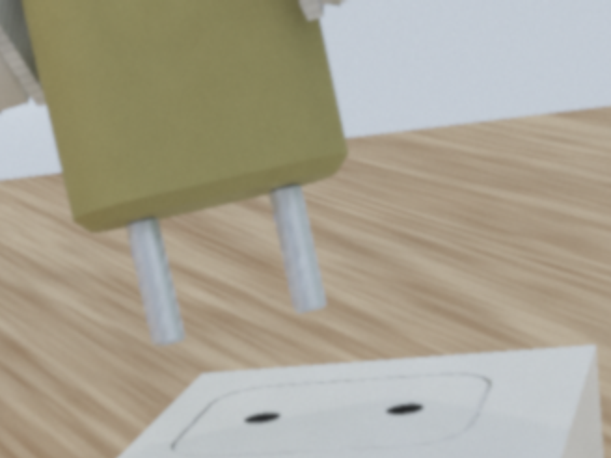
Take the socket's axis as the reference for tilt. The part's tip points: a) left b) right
b

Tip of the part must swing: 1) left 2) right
1

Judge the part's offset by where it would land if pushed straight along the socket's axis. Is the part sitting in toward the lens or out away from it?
out

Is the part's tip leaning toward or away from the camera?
It's leaning toward the camera.

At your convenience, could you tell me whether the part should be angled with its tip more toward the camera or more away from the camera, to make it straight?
Away

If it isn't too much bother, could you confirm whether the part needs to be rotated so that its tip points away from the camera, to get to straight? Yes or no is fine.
Yes

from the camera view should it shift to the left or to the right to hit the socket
to the right
